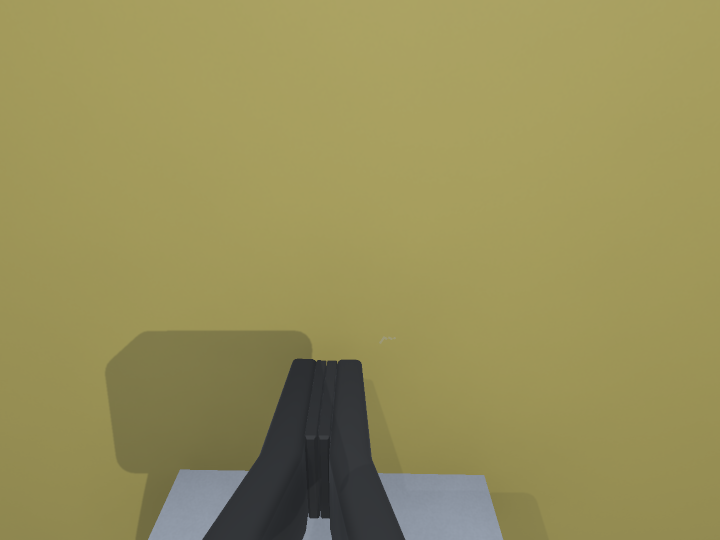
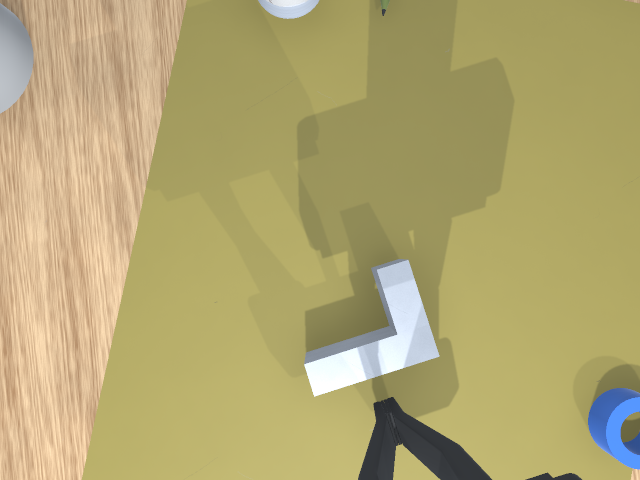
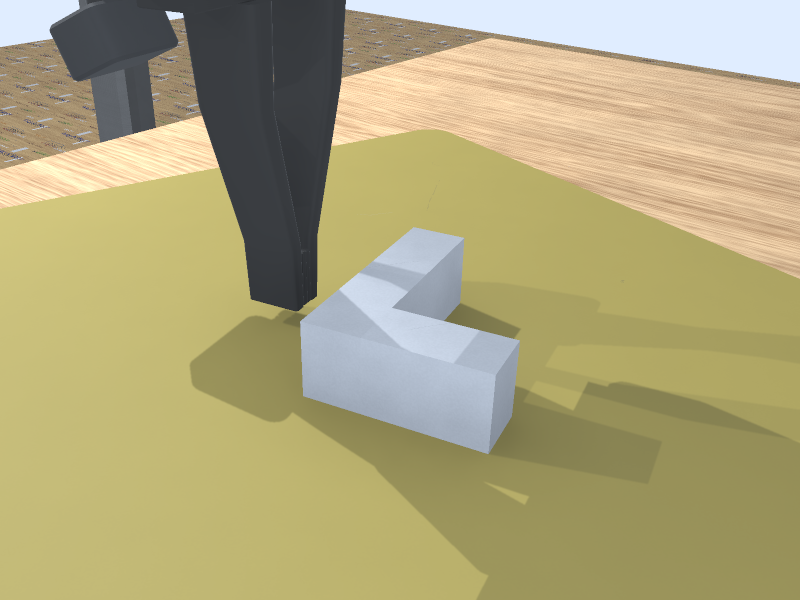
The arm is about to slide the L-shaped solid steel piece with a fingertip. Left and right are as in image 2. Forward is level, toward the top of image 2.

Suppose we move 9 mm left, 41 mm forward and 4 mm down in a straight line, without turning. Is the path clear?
No.
